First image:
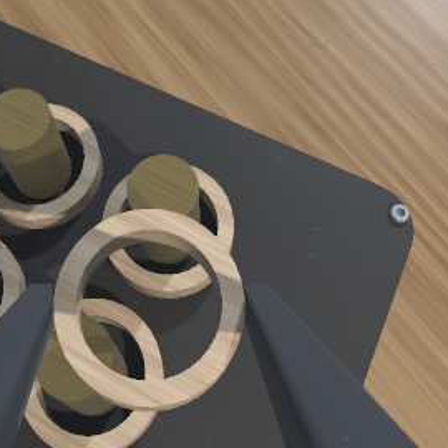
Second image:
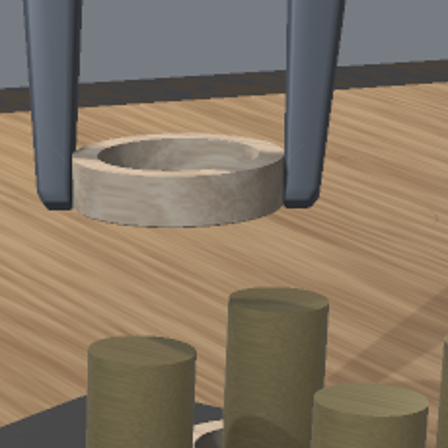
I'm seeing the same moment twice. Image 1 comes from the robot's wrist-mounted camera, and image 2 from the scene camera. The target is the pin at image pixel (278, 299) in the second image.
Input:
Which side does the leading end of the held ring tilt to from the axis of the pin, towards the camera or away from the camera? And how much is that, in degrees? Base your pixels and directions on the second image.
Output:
0°
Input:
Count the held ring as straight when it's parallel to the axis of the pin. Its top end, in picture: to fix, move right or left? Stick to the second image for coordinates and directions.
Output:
right
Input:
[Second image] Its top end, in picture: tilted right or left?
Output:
left
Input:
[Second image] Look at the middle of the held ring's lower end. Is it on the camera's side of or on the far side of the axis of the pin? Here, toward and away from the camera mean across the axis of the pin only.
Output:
camera's side
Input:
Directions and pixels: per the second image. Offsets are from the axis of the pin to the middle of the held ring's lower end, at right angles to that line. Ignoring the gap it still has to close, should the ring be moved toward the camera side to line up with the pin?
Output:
No
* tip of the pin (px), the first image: [73, 356]
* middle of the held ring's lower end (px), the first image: [149, 310]
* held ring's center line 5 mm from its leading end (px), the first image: [149, 305]
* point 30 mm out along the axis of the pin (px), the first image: [45, 328]
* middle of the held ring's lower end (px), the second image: [178, 204]
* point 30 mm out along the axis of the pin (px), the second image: [288, 116]
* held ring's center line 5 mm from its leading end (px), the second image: [178, 173]
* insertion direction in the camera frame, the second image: [-0.03, 0.93, 0.37]
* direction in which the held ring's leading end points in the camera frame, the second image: [0.02, 0.93, 0.37]
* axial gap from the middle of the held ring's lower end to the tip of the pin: 16.1 mm
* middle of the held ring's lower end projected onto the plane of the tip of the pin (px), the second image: [175, 301]
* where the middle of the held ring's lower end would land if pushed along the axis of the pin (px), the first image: [154, 327]
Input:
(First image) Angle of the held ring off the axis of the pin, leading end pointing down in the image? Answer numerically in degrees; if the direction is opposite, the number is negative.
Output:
0
